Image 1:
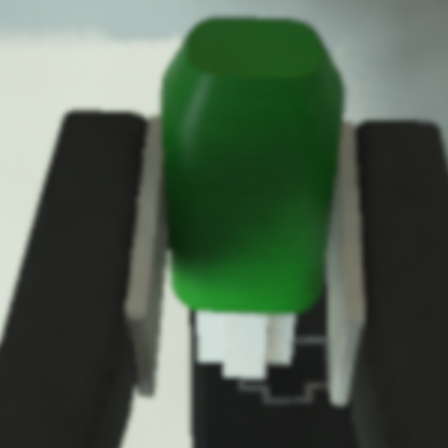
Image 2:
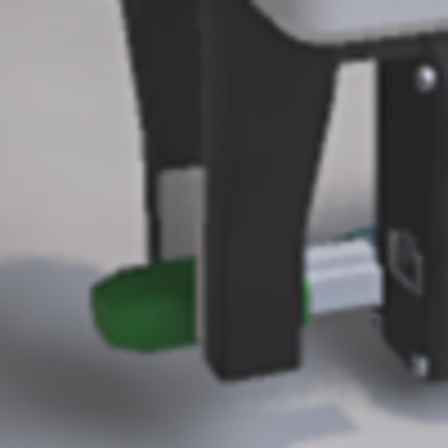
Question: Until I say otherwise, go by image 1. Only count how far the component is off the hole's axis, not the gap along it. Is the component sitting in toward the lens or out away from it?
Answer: in

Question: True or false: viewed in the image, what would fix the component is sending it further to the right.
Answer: True

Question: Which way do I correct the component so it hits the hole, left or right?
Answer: right

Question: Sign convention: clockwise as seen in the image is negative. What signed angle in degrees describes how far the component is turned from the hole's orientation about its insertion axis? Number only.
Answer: -4

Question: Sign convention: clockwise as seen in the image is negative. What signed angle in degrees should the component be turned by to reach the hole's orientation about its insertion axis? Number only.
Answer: 4

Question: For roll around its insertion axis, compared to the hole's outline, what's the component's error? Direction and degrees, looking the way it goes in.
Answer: Clockwise 4°
